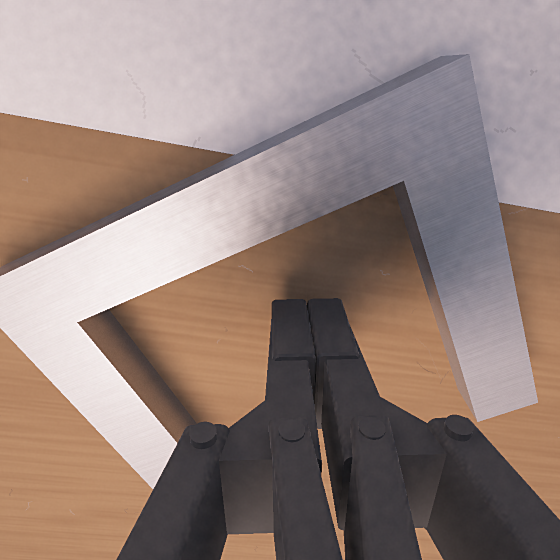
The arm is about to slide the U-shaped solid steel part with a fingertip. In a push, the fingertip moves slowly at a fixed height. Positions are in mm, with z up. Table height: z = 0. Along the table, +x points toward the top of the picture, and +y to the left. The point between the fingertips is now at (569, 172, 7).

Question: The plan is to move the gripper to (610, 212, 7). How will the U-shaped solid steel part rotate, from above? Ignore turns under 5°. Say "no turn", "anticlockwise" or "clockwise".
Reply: no turn
